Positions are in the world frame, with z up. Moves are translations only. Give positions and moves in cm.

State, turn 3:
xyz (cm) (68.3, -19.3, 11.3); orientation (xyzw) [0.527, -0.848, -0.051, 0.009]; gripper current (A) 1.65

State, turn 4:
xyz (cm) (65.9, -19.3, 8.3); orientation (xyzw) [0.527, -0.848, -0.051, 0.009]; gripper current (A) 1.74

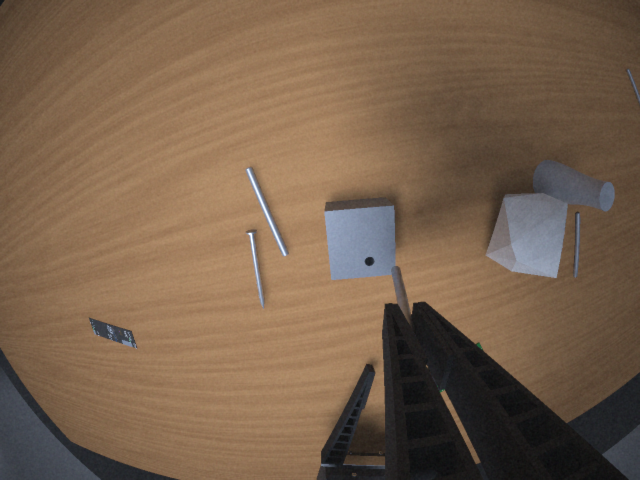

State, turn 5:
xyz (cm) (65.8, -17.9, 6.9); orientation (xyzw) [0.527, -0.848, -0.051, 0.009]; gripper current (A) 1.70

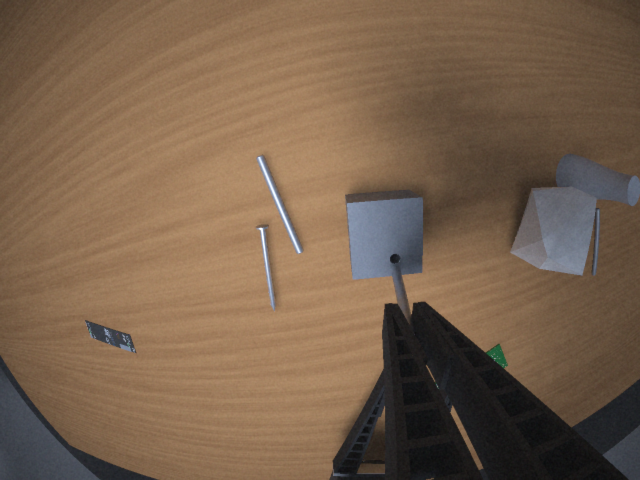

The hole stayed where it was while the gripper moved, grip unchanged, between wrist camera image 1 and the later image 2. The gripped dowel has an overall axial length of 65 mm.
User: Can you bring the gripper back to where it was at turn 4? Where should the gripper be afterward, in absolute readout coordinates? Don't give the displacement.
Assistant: (65.9, -19.3, 8.3)
